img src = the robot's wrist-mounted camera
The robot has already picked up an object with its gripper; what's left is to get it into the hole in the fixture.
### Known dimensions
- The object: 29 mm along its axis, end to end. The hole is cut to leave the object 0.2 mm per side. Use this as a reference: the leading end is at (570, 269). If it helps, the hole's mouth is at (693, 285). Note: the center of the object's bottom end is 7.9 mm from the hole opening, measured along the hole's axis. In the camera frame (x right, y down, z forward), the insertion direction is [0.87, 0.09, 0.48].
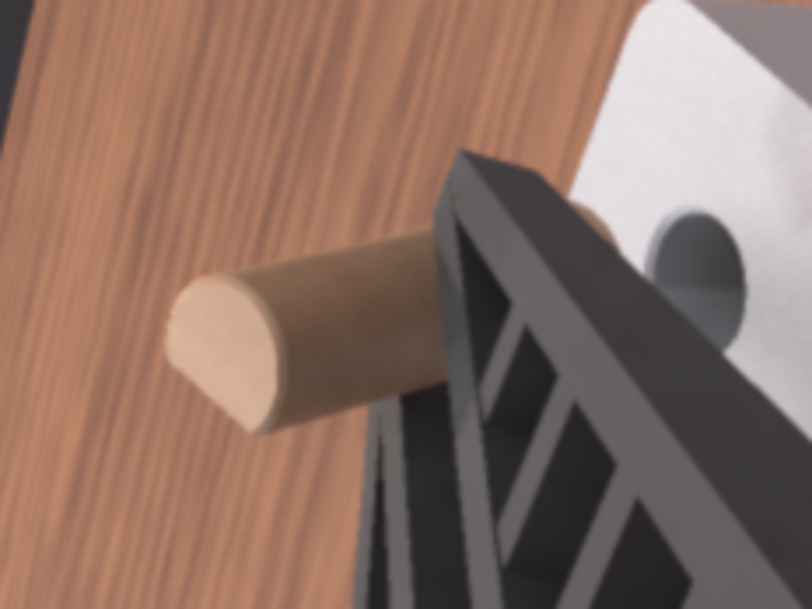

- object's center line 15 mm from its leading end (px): (406, 311)
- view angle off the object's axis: 37 degrees
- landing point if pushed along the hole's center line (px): (677, 268)
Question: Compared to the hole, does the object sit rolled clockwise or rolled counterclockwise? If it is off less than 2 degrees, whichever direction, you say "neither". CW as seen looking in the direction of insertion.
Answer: neither
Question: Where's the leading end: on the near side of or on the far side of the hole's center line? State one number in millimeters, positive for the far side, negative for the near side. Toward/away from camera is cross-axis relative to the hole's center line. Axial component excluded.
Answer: 1.4
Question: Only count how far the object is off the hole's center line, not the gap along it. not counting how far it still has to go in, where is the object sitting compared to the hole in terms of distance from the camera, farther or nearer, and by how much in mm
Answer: farther, 1.4 mm
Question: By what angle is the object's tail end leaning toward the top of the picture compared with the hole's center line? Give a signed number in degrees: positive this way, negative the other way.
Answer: -9
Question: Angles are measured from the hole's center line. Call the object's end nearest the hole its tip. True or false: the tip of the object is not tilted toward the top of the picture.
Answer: False
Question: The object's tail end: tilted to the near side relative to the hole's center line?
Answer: yes
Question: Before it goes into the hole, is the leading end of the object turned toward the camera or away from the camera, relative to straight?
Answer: away
